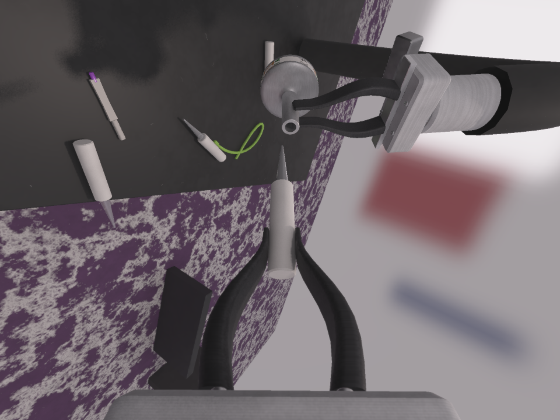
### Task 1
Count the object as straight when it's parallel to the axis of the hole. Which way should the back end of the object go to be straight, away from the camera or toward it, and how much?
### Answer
Away from the camera, 2 degrees.
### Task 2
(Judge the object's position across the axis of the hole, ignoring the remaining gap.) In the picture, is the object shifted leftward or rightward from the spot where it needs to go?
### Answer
It's shifted leftward.
